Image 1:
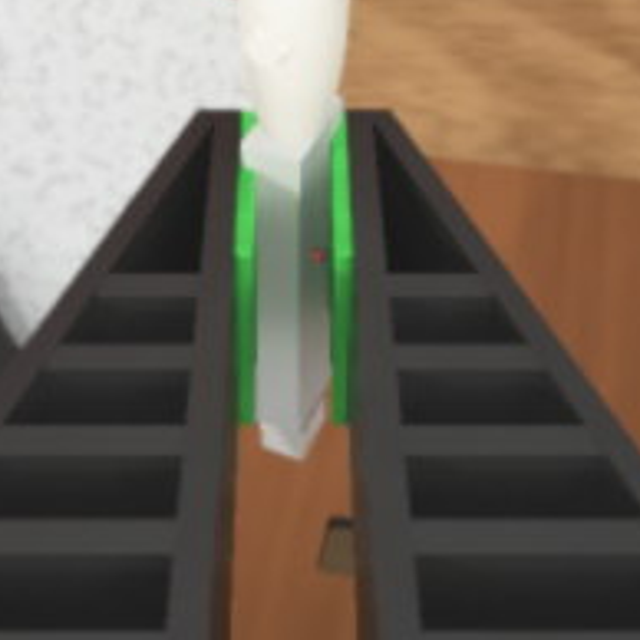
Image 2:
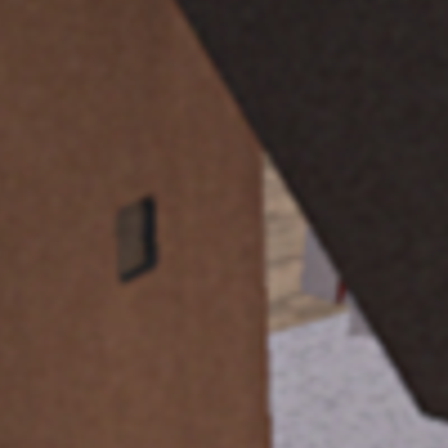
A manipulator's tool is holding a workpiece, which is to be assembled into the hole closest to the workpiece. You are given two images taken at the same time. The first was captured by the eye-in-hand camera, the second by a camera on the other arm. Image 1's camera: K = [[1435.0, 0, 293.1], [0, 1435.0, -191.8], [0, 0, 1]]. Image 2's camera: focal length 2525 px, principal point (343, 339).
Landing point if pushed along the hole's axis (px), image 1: (298, 539)
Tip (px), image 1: (293, 431)
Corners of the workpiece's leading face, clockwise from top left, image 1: (285, 402), (326, 417), (302, 462), (260, 447)
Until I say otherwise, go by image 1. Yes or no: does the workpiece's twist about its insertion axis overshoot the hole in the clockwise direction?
Yes
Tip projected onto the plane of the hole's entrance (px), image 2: (175, 219)
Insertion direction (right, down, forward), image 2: [-0.81, -0.22, 0.54]
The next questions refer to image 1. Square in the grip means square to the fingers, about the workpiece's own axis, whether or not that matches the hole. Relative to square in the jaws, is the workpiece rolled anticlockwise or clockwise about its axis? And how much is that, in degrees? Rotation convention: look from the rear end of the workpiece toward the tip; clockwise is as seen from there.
24° clockwise
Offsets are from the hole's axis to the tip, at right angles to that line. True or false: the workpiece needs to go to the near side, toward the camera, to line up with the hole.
True
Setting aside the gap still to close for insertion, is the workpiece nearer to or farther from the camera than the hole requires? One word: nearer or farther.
farther
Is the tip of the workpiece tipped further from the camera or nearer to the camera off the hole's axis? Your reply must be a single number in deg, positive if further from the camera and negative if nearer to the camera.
0
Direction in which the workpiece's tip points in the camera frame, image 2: [-0.79, -0.23, 0.57]
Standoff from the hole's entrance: 13 mm
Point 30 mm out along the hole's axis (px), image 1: (340, 286)
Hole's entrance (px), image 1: (348, 546)
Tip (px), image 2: (318, 255)
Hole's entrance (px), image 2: (136, 239)
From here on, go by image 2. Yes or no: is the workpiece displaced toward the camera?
No
